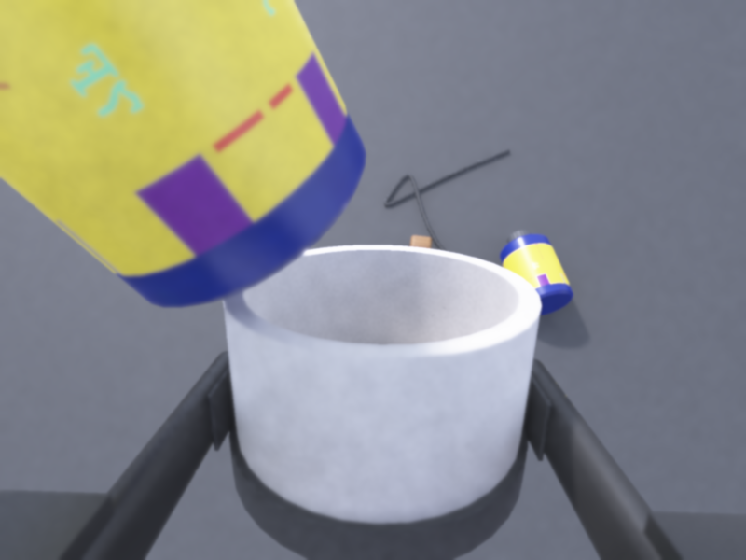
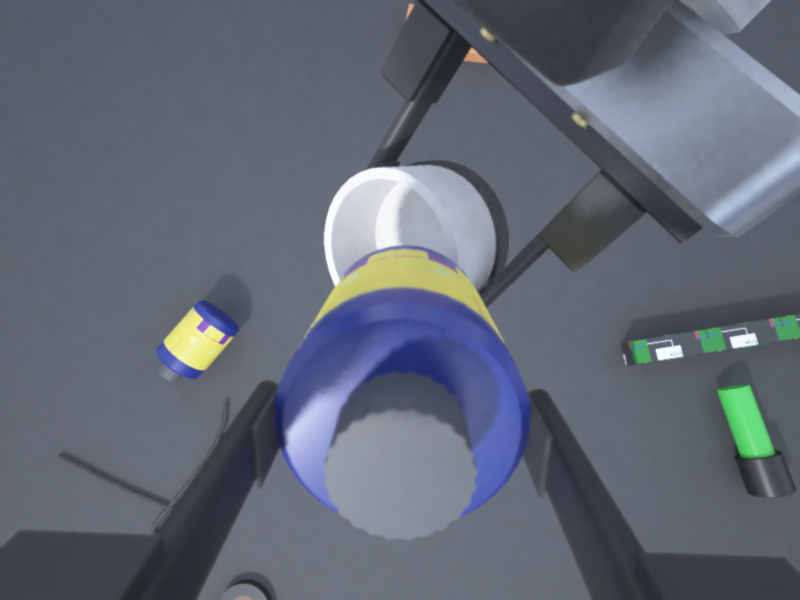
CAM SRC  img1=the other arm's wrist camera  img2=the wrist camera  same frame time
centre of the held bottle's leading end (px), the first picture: (255, 215)
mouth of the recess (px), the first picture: (381, 282)
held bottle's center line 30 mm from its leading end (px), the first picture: (121, 41)
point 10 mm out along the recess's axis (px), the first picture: (382, 228)
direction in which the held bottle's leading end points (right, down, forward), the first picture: [0.41, 0.66, 0.63]
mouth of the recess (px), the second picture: (384, 254)
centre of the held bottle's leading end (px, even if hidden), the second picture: (404, 318)
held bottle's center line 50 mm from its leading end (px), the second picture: (402, 402)
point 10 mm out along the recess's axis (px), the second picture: (364, 260)
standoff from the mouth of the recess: 12 mm
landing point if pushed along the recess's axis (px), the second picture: (426, 307)
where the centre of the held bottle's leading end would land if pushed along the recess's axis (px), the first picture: (260, 278)
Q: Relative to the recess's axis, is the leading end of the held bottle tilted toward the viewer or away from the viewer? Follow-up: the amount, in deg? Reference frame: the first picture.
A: away, 21°
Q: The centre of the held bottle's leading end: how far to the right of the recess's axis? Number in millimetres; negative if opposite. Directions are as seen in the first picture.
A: -22
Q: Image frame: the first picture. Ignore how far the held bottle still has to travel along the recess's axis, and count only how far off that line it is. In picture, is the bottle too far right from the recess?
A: No
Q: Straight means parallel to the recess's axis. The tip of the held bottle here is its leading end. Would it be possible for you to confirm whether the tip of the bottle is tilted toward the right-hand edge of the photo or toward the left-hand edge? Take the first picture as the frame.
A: It is tilted toward the right-hand edge.
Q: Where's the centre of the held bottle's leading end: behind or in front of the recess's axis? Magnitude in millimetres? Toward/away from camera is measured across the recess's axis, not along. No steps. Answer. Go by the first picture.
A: behind, 5 mm
